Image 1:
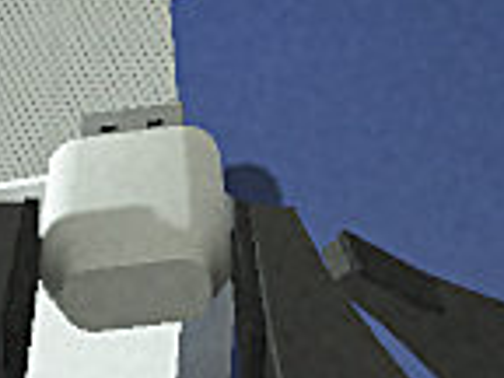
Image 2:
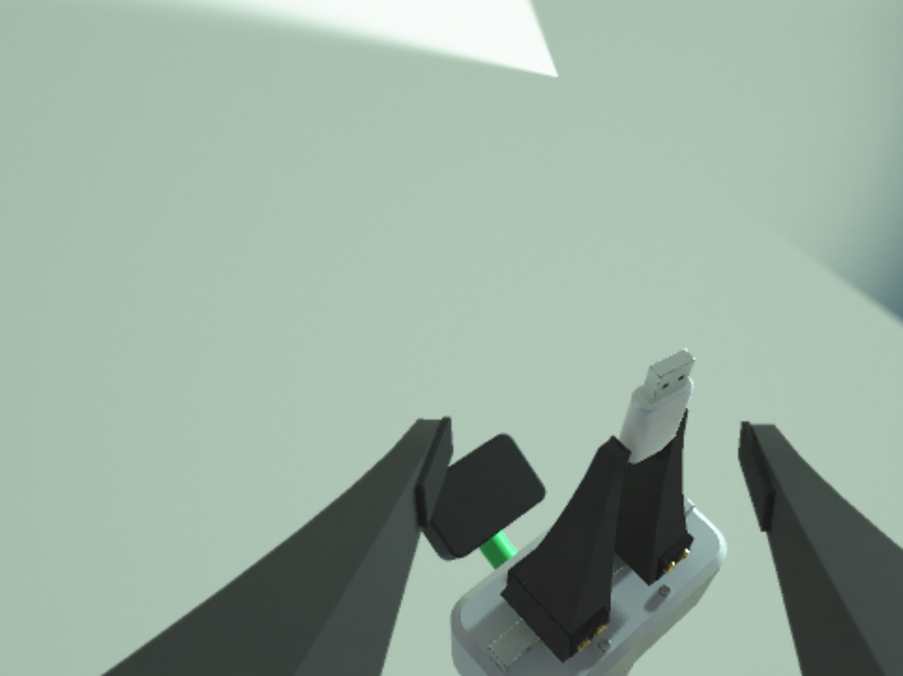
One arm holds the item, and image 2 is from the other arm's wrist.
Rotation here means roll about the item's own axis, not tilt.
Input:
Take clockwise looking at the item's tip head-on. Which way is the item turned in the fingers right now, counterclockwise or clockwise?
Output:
clockwise

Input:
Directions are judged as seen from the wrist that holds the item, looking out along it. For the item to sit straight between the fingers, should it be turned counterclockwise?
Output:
no

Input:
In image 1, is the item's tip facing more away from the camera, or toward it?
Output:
away

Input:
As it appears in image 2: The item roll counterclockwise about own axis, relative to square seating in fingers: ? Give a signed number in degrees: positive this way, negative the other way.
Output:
-8

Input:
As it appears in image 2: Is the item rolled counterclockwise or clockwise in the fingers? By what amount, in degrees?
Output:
8 degrees clockwise
